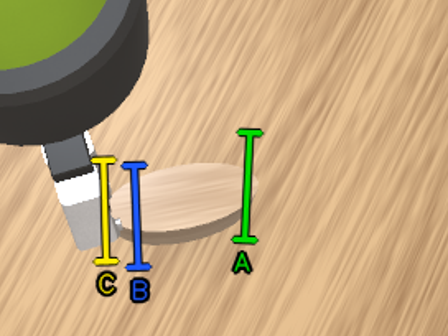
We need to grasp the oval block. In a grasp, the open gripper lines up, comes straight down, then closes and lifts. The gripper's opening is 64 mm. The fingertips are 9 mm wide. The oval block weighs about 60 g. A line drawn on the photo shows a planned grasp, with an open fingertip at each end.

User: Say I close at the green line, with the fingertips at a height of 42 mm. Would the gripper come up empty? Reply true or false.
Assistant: true
